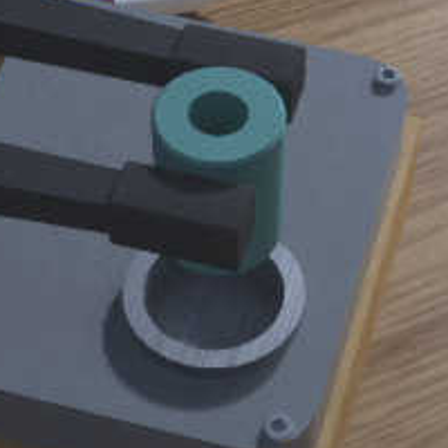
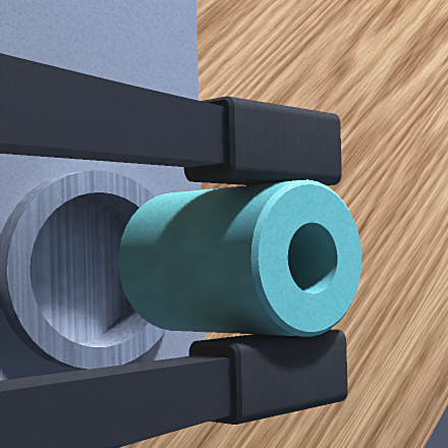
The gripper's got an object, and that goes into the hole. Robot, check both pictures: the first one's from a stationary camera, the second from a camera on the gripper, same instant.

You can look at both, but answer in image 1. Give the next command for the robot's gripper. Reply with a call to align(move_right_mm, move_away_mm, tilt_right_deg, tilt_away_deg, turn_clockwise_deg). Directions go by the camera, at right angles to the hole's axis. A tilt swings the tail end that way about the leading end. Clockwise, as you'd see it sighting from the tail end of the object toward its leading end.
align(-1.1, -0.6, 0, 0, 0)

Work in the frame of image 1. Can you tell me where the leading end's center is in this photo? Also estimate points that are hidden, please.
[219, 225]

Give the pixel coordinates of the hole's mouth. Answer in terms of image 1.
[214, 290]

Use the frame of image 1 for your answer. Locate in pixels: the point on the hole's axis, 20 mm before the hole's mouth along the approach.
[213, 224]

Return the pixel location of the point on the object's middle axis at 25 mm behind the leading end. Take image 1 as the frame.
[218, 131]

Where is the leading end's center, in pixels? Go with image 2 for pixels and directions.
[178, 261]

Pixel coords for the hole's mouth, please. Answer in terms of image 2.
[103, 269]

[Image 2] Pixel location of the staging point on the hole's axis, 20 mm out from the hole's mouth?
[178, 267]

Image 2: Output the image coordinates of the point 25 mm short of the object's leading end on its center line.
[290, 258]

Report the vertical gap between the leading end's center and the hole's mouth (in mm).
19 mm

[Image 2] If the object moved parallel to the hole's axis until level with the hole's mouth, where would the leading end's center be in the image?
[108, 263]

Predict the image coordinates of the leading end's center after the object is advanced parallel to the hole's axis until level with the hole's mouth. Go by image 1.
[220, 287]

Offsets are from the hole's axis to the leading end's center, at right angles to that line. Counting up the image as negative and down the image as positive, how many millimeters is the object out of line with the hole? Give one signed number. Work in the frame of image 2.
-1 mm
